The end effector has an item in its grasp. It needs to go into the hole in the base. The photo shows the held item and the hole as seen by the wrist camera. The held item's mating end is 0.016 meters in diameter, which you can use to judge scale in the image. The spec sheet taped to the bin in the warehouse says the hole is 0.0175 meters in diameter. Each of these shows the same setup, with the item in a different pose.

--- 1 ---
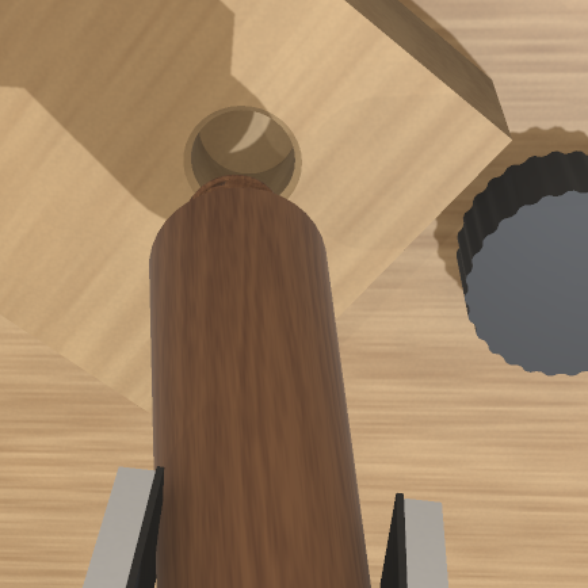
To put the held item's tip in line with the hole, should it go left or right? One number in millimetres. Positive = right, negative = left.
0.0

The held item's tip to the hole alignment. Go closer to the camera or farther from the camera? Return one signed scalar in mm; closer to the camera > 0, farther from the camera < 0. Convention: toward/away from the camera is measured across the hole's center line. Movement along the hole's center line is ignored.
4.6

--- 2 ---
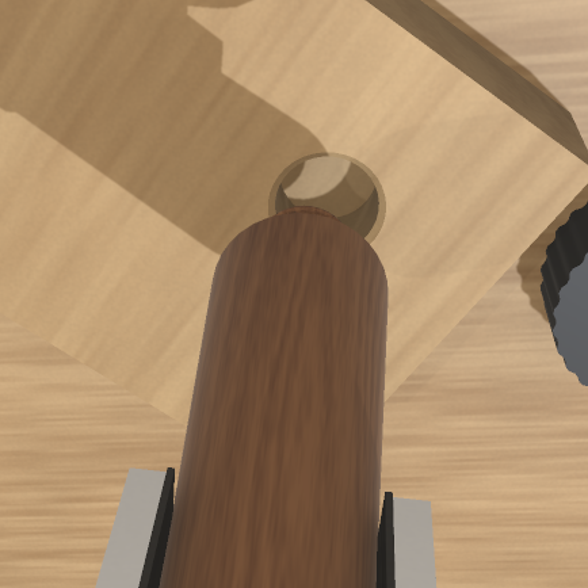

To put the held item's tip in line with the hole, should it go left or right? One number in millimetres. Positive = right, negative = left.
3.2

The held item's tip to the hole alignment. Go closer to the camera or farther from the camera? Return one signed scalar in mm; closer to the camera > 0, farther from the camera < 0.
3.3
